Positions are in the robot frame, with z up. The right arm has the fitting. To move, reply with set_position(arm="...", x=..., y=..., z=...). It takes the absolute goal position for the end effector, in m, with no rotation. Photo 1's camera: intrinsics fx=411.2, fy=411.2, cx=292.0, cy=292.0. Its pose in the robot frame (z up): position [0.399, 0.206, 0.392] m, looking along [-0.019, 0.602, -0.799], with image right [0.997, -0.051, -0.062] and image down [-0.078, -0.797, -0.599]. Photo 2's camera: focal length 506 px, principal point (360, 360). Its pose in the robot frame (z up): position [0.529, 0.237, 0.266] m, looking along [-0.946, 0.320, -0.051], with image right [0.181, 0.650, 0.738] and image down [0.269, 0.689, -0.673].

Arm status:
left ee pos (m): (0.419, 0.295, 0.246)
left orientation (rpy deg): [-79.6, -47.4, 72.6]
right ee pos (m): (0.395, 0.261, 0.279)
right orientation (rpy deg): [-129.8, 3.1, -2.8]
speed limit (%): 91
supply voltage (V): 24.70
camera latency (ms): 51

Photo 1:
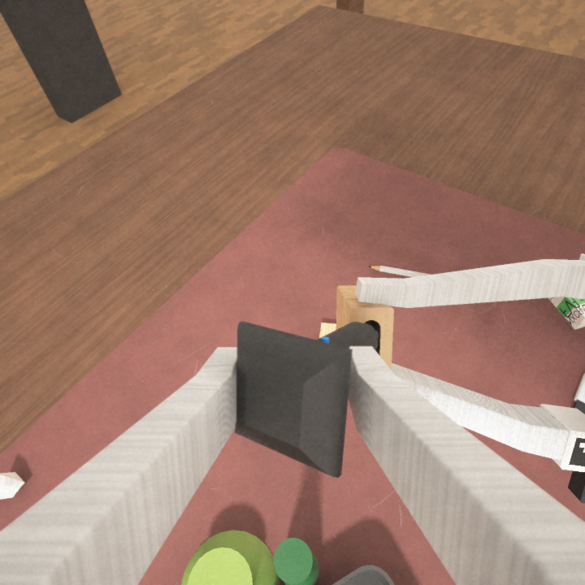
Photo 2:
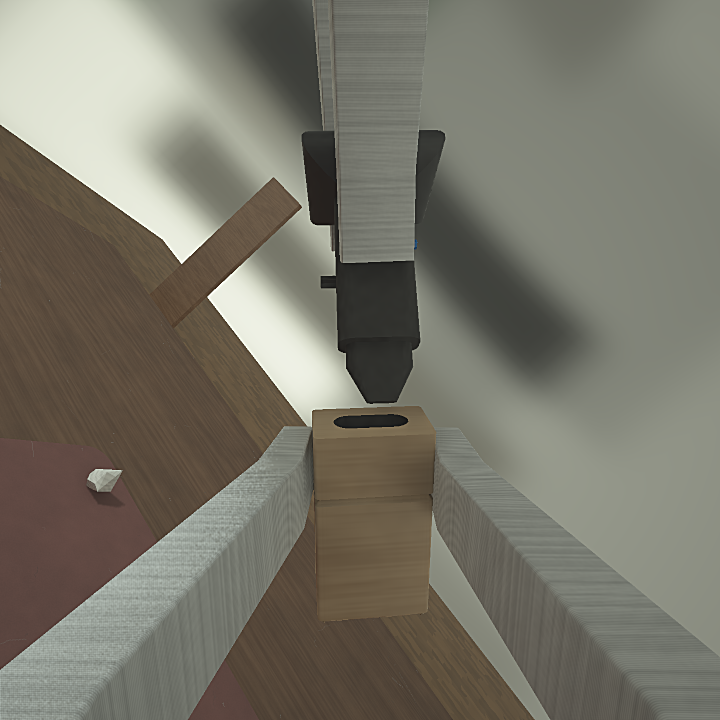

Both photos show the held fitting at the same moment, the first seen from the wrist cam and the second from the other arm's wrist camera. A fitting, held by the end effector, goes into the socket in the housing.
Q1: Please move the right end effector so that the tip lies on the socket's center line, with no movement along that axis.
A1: set_position(arm="right", x=0.394, y=0.260, z=0.277)

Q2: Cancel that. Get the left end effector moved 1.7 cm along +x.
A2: set_position(arm="left", x=0.436, y=0.295, z=0.246)
